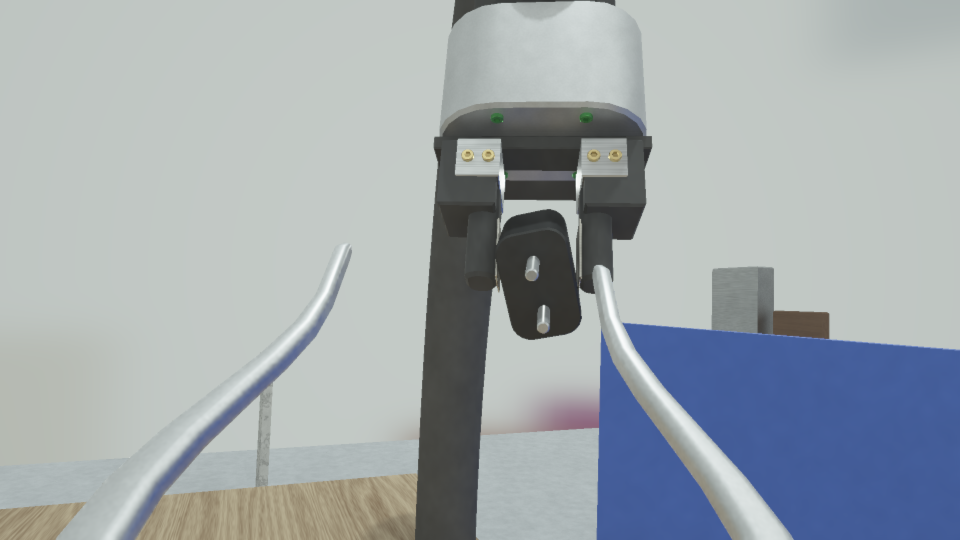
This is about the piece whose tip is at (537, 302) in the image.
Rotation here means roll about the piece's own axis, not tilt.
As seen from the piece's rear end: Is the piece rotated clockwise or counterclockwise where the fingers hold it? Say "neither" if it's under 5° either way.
clockwise
